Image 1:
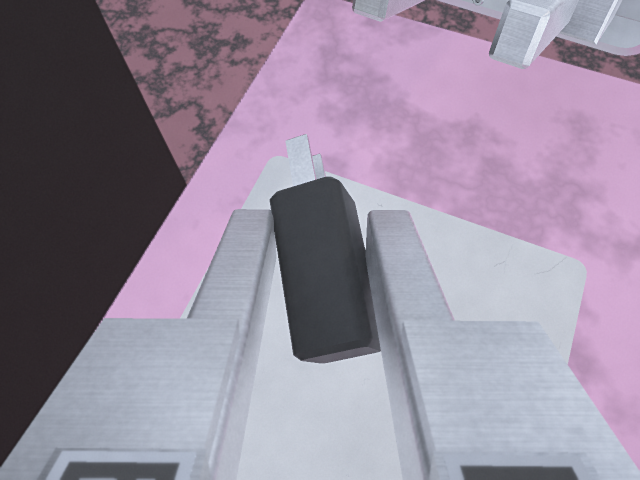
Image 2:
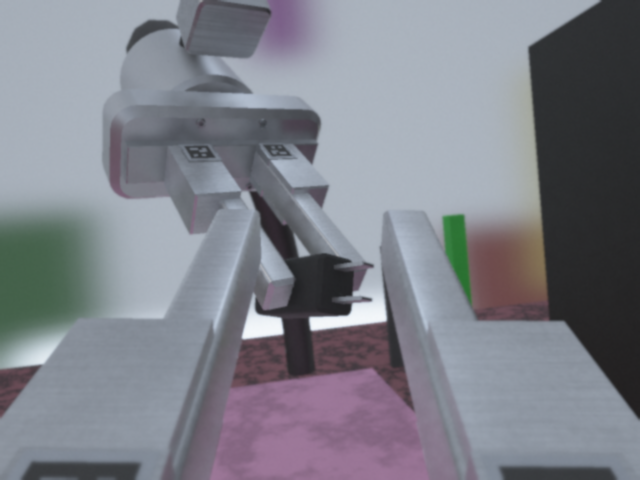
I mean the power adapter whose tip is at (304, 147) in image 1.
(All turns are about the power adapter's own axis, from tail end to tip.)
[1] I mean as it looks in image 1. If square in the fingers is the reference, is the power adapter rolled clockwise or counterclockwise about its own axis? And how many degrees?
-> Counterclockwise, 17.5°
